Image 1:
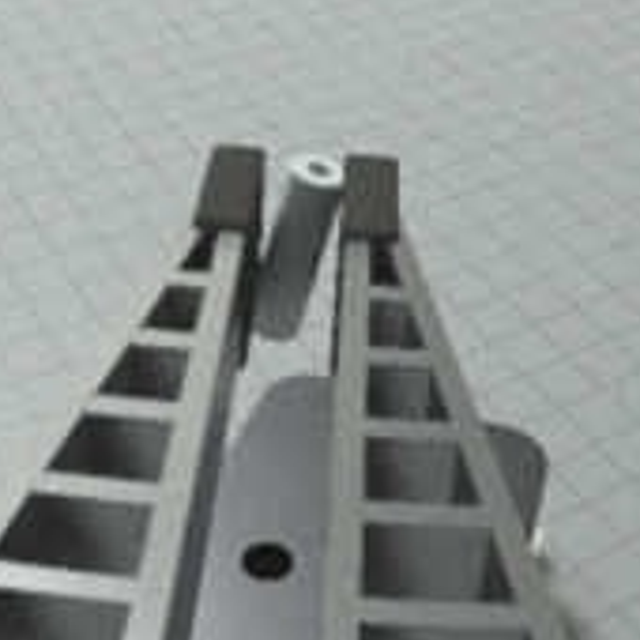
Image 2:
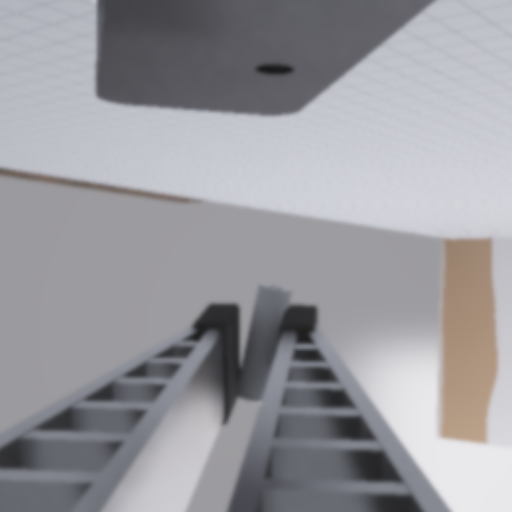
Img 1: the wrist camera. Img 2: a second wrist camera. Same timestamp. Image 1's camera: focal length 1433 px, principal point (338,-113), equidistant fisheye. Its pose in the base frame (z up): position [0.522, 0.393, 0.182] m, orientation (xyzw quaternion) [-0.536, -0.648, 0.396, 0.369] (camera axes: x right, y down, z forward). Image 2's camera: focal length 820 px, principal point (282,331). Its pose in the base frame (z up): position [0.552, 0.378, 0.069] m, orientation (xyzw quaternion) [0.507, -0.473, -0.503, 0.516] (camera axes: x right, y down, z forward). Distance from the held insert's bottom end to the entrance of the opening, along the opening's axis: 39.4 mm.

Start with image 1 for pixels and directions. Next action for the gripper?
Tilt the held insert's tail end 12° to the left and 6° nearer to the camera, pivoting on its leading end. Shift the held insert 4.9 mm nearer to the camera. Then slide it straight in.
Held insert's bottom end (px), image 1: (272,324)
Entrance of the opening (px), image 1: (267,561)
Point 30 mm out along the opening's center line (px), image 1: (272,409)
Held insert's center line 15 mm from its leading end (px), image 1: (303,222)
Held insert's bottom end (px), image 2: (275,287)
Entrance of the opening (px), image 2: (274,69)
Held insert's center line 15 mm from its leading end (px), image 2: (259,362)
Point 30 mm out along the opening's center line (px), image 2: (271,235)
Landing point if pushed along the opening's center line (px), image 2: (280,76)
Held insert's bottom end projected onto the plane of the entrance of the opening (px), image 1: (265,534)
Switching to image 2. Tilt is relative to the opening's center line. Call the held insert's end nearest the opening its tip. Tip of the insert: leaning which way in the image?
Right
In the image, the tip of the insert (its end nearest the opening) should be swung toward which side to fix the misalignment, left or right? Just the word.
left
